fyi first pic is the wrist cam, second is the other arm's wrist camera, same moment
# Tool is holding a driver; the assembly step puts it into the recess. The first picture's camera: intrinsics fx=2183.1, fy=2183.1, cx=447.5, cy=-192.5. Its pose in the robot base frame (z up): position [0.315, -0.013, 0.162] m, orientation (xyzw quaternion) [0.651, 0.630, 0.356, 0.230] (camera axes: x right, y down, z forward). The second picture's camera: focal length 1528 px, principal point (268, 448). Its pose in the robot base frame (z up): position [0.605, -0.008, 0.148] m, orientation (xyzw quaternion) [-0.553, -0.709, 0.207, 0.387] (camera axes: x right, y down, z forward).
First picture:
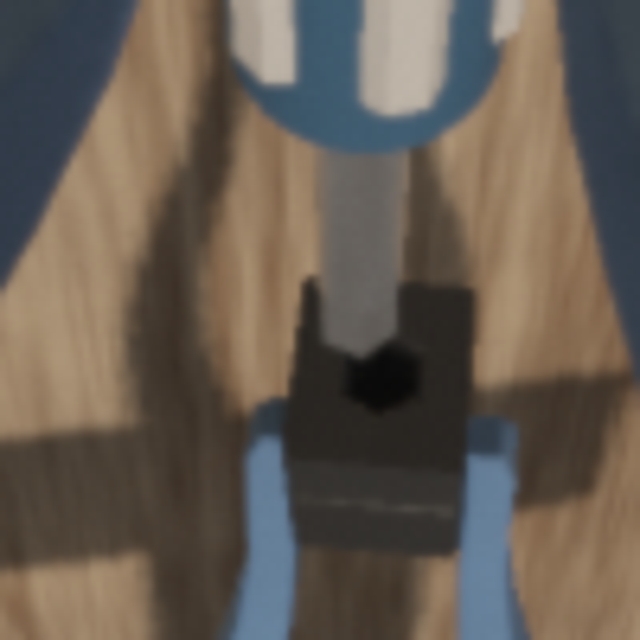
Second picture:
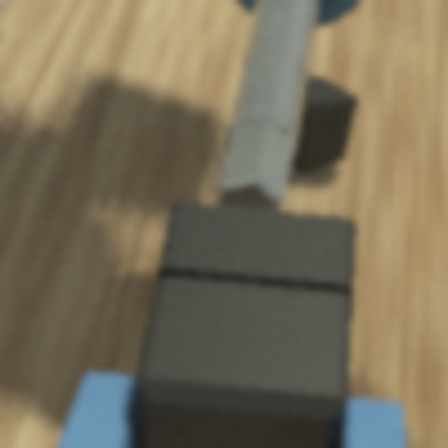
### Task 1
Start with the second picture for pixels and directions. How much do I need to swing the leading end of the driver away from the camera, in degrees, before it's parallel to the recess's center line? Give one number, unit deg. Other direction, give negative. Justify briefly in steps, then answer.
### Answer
Leading end at (247, 208)
30 mm back along its center line: (279, 44)
If it were straight, that would be at (270, 48)
The difference has a component of 5.9 px nearer to the camera
At about 8.47 px/mm, that's 5.9 / 8.47 = 0.7 mm
Its back end leans asin(0.7 / 30) = 1° that way, so its leading end points further from the camera
Final answer: -1
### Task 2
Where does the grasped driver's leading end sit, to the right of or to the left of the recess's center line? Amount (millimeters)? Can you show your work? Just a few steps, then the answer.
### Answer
Leading end at (247, 208), recess at (257, 290)
Gap along the axis ≈ 11.6 mm
Pushed straight in, it lands at (236, 283)
Its miss has a component of 22.3 px to the left
Scale that way ≈ 11.43 px/mm
Offset = 22.3 / 11.43 = 2.0 mm
Final answer: left, 2.0 mm
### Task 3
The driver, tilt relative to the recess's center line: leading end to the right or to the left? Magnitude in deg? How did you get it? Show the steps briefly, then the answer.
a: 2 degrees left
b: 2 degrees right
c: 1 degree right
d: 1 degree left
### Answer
Leading end at (247, 208)
30 mm back along its center line: (279, 44)
If it were straight, that would be at (270, 48)
The difference has a component of 8.5 px to the right
At about 9.35 px/mm, that's 8.5 / 9.35 = 0.9 mm
Its back end leans asin(0.9 / 30) = 2° that way, so its leading end points to the left
Final answer: a
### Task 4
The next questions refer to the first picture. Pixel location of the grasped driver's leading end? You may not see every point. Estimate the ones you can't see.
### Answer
(357, 319)
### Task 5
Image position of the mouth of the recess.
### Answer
(381, 370)
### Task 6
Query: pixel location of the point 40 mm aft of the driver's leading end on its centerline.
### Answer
(364, 94)
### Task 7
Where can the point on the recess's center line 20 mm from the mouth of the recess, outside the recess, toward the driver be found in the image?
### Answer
(379, 273)
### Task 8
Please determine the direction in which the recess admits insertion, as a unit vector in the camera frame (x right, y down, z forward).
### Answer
[-0.02, 0.60, 0.80]
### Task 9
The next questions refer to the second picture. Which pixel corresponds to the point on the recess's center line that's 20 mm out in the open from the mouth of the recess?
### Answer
(273, 164)
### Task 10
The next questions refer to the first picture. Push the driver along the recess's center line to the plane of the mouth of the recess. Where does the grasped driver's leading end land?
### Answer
(359, 373)
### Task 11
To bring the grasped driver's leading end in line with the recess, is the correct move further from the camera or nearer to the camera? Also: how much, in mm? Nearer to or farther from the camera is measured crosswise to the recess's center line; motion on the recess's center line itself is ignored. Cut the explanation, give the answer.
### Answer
further, 0.2 mm
